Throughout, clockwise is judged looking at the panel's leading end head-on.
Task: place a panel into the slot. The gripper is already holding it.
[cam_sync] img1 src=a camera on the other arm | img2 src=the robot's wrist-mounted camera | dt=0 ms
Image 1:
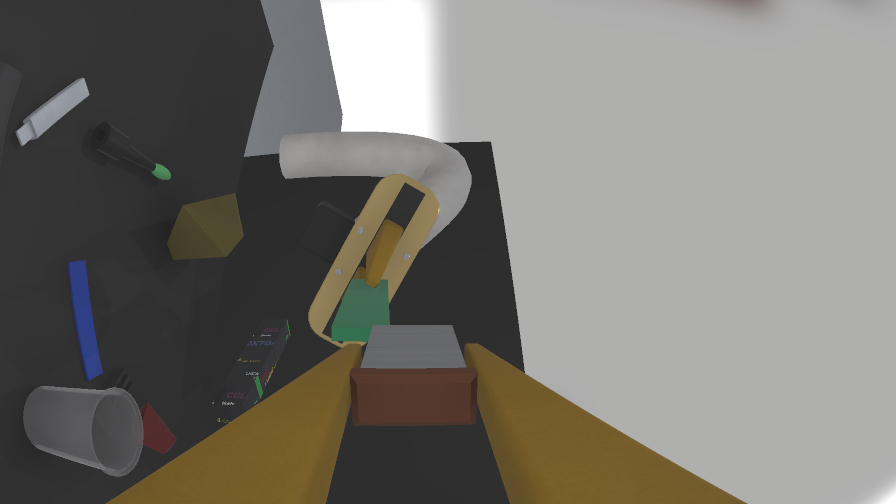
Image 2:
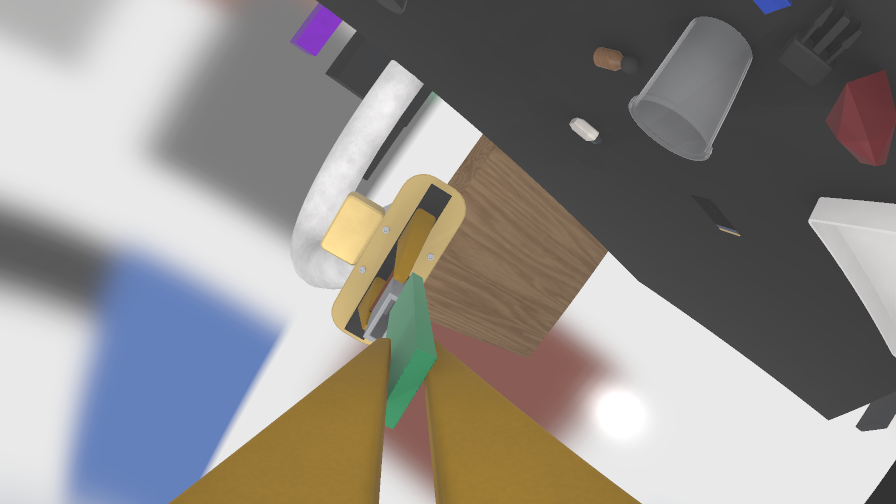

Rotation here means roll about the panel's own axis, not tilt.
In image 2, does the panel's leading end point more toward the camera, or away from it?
away
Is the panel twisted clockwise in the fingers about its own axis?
no
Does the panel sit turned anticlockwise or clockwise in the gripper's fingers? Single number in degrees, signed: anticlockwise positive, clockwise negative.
28
